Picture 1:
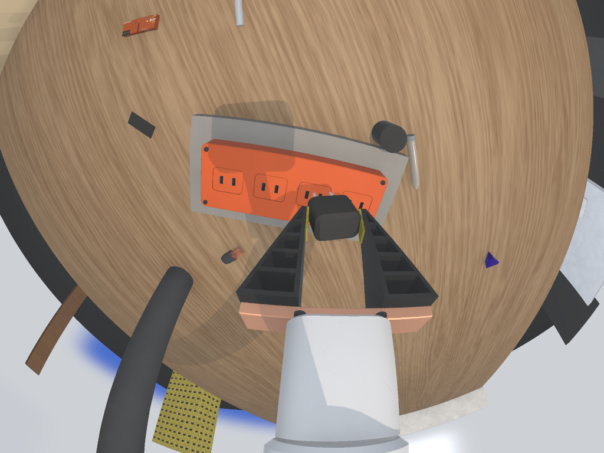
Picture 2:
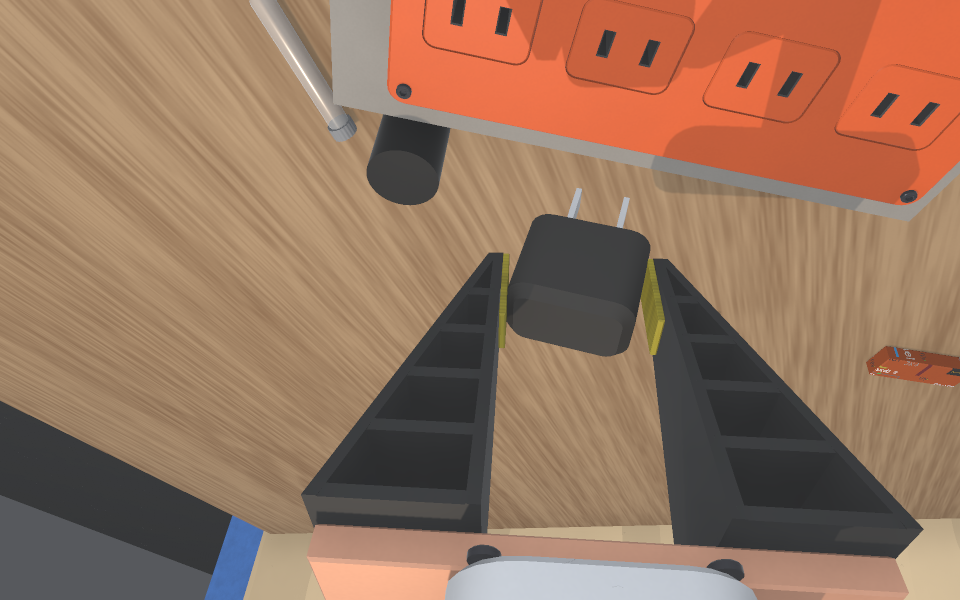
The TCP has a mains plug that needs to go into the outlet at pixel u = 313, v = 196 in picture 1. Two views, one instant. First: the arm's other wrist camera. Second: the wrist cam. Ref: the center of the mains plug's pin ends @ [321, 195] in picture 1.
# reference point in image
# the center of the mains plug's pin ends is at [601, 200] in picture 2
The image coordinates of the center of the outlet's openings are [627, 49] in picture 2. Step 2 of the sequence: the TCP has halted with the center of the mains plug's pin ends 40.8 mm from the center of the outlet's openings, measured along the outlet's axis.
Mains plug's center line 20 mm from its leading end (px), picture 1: [328, 208]
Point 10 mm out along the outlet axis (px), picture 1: [313, 200]
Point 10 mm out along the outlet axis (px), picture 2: [628, 70]
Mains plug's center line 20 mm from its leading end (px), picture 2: [586, 253]
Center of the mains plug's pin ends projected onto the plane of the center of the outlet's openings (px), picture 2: [601, 106]
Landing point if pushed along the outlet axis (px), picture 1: [319, 177]
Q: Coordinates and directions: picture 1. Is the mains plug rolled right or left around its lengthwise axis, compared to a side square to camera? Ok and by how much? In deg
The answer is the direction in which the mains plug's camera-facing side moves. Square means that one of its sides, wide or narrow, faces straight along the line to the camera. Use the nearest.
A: 28° right
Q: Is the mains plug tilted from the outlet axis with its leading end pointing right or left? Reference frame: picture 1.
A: Left
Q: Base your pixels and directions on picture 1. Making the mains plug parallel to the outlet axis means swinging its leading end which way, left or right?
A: Right
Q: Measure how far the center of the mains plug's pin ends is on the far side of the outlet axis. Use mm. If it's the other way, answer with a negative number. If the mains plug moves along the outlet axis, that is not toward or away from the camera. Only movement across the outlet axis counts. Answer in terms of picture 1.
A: -18.7
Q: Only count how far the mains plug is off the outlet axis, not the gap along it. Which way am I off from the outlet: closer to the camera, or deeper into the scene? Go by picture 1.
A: Closer to the camera.
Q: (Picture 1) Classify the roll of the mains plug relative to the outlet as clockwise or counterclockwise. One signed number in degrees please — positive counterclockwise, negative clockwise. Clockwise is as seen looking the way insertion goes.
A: 11
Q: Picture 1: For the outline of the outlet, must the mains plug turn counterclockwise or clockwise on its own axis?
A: Clockwise
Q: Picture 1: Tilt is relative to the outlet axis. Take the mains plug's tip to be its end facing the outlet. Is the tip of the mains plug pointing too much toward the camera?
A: Yes
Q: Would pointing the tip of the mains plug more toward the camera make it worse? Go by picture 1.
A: Yes
